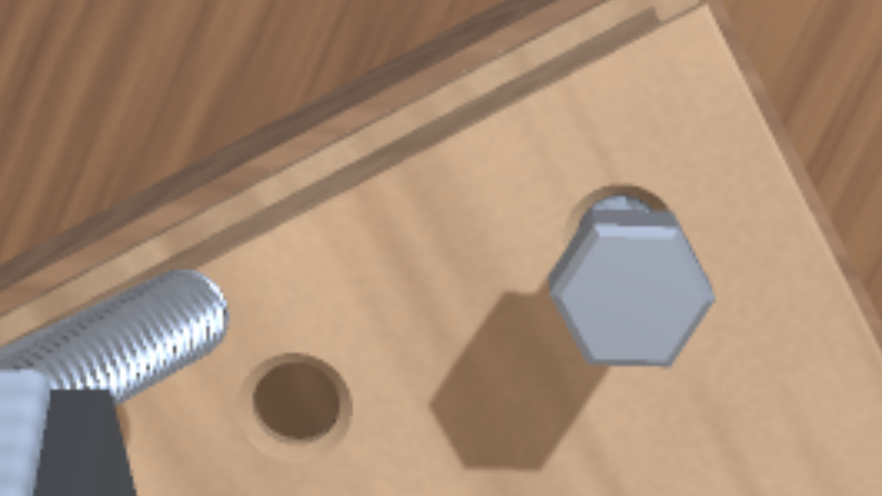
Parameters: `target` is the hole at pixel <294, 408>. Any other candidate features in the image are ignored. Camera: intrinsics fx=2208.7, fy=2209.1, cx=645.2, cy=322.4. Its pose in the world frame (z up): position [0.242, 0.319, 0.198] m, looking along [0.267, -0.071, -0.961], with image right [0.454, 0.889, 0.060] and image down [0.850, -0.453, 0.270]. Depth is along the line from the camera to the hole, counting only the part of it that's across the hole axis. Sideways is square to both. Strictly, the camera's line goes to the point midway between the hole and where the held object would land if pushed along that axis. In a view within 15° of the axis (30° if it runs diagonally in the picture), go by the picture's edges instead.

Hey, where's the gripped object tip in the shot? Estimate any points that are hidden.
(188, 312)
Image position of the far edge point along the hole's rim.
(279, 446)
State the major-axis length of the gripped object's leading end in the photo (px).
90 px
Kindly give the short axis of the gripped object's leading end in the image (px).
80 px
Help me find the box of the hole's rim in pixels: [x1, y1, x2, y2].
[251, 366, 338, 449]
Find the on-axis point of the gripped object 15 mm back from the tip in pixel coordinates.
(74, 371)
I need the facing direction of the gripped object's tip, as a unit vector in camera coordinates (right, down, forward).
[0.25, -0.23, 0.94]
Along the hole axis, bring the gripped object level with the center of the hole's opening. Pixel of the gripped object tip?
(218, 255)
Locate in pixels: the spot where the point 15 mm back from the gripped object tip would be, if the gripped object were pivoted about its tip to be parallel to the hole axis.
(152, 381)
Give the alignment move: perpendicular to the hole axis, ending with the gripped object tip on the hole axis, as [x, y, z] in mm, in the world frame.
[12.4, -0.8, 0.0]
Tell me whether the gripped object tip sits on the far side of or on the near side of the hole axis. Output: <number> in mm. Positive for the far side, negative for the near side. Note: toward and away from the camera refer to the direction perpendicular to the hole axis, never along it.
-8.6
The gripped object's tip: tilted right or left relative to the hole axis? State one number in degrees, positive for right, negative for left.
17
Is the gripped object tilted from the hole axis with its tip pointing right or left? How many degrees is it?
right, 17 deg
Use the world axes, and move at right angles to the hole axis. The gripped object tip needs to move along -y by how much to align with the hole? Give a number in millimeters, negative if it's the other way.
0.8
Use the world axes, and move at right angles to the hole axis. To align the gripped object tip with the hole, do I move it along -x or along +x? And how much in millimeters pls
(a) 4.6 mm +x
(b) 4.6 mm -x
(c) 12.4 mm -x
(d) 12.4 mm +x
d
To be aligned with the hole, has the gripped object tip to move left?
no
